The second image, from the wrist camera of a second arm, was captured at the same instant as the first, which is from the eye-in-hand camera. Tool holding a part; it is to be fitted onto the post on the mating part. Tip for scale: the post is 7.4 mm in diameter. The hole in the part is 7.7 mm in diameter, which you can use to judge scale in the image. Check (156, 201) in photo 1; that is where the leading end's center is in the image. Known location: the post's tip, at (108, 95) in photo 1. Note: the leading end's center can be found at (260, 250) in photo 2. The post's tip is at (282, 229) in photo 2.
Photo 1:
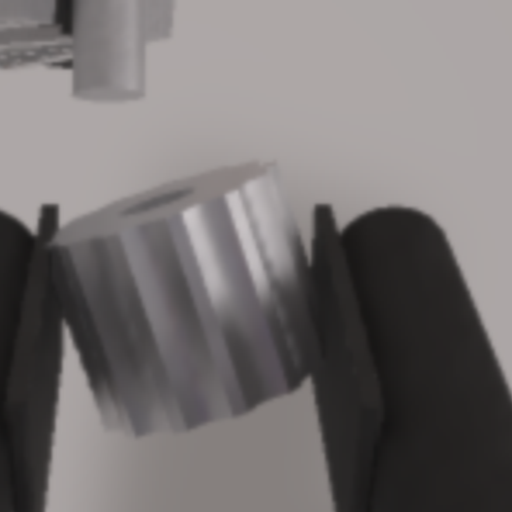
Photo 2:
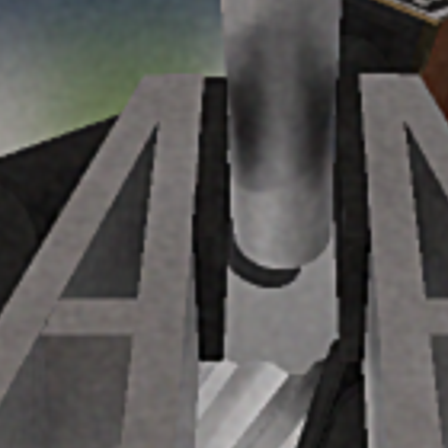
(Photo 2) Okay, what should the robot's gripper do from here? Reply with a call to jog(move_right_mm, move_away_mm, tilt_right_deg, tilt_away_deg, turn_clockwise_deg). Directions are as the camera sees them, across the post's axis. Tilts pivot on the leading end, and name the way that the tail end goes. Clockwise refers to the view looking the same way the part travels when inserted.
jog(1.8, -6.2, 23, 2, 0)
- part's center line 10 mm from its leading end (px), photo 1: (189, 298)
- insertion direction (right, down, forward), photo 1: [0.00, -1.00, 0.09]
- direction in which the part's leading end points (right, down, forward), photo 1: [-0.32, -0.94, -0.15]
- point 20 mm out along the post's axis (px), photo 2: (284, 366)
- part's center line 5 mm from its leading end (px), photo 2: (239, 282)
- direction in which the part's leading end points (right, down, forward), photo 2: [0.39, -0.58, -0.72]
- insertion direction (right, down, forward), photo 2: [-0.01, -0.60, -0.80]
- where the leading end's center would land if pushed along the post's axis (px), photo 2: (257, 166)
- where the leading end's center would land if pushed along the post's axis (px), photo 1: (156, 86)
